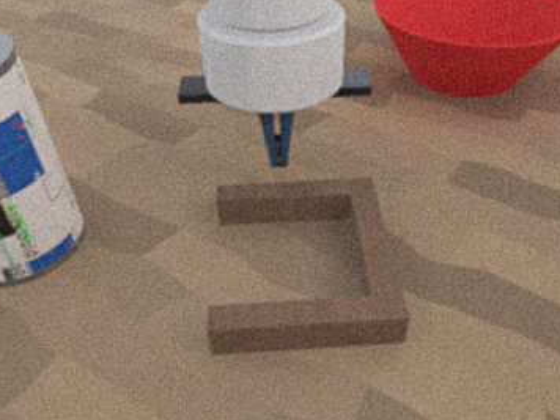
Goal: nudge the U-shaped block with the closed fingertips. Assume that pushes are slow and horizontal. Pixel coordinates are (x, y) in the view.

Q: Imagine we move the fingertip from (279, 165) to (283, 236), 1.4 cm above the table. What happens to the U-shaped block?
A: It slides, and turns counterclockwise by about 10° (seen from above).
